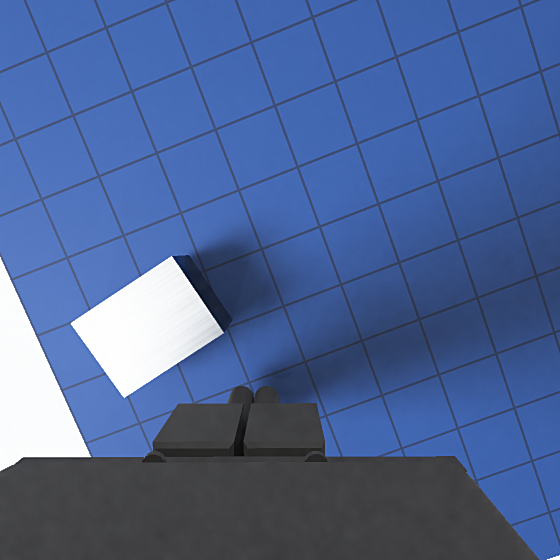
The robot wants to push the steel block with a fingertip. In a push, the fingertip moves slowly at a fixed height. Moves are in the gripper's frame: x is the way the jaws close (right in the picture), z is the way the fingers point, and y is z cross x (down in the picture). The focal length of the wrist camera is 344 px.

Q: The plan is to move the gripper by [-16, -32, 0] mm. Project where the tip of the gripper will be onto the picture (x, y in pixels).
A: [206, 319]

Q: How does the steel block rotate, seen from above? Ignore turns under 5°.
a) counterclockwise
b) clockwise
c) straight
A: a
